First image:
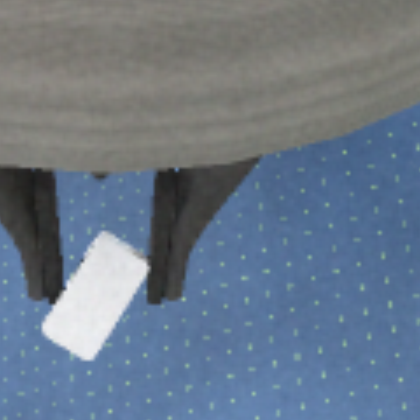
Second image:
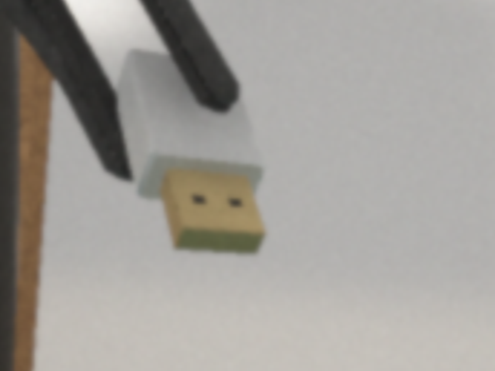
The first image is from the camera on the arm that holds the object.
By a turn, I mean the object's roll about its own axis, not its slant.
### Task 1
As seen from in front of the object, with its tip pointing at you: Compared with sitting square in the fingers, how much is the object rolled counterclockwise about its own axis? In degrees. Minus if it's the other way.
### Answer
32

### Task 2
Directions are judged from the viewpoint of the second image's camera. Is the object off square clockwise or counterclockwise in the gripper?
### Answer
Counterclockwise

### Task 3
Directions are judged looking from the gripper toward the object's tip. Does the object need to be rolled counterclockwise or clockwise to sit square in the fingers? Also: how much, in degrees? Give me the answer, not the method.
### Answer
Counterclockwise, 32°

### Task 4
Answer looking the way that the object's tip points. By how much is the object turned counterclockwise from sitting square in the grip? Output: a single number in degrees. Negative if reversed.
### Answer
-32
